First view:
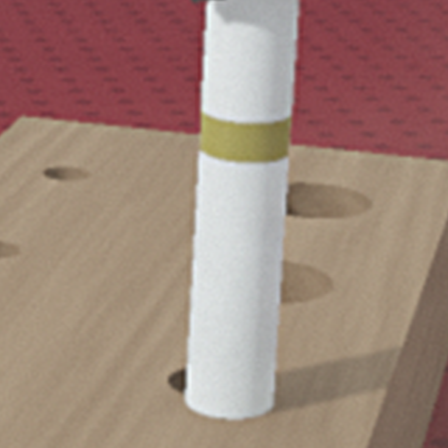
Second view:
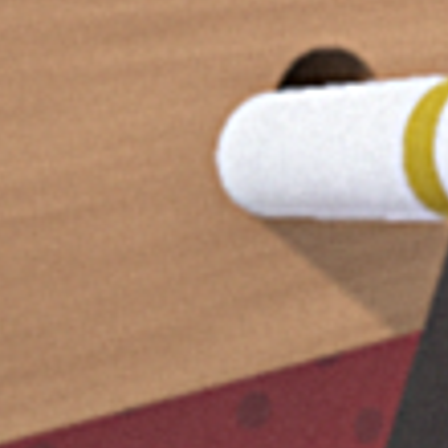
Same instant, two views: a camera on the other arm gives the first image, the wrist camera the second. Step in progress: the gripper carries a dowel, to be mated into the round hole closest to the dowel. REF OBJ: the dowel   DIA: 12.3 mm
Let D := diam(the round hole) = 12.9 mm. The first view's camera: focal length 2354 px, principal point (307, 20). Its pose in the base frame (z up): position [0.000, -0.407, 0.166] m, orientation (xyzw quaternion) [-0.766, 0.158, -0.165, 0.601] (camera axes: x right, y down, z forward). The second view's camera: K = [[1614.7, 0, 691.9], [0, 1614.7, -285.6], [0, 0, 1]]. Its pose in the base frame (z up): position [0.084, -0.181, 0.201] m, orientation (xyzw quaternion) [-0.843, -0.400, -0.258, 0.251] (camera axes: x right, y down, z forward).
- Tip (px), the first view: (229, 401)
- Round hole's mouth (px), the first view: (211, 382)
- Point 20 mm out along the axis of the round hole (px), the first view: (219, 250)
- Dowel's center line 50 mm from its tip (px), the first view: (249, 60)
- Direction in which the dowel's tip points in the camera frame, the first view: [-0.06, 0.97, 0.22]
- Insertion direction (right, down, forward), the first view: [-0.06, 0.97, 0.22]
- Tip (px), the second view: (274, 153)
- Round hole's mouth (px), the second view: (328, 106)
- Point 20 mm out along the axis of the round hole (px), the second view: (423, 99)
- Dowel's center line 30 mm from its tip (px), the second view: (421, 148)
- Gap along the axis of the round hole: 0 mm
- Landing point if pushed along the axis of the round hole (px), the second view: (273, 153)
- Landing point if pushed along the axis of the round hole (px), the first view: (229, 402)
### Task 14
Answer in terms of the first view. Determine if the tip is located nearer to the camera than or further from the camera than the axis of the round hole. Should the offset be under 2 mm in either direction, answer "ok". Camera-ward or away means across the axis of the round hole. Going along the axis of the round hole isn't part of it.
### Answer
Nearer
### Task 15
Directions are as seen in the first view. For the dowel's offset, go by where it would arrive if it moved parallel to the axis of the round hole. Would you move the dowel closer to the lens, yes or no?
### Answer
No
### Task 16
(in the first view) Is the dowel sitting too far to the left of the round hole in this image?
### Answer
No
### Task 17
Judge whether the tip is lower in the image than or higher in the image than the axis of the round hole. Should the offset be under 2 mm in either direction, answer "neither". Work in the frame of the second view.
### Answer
Lower
